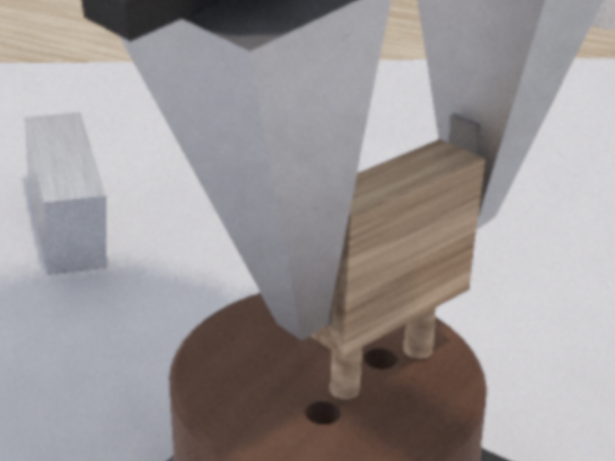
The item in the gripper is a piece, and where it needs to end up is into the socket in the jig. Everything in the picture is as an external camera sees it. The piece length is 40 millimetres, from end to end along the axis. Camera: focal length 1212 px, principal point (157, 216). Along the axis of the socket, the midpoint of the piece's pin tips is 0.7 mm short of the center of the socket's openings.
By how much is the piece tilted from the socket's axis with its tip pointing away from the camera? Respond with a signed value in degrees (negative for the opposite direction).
-3
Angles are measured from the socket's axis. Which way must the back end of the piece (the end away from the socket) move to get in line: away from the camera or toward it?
Toward it
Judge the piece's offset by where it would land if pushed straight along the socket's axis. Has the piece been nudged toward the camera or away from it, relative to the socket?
Away from it
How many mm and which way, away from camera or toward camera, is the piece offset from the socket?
3.3 mm away from the camera.
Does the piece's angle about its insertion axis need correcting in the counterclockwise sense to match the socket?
Yes.
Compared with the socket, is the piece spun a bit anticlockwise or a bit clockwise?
clockwise
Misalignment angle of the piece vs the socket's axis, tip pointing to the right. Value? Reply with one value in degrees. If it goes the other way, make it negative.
-1
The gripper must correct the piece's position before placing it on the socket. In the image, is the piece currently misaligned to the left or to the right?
To the right
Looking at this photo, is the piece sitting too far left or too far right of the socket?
It's sitting too far right.
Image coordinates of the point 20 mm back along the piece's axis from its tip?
(389, 278)
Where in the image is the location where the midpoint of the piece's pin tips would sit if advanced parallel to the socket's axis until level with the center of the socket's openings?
(381, 375)
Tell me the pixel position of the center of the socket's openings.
(352, 385)
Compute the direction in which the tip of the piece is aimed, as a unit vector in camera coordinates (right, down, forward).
[0.03, 0.87, 0.49]
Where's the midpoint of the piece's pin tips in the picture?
(382, 372)
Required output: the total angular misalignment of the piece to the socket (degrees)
3
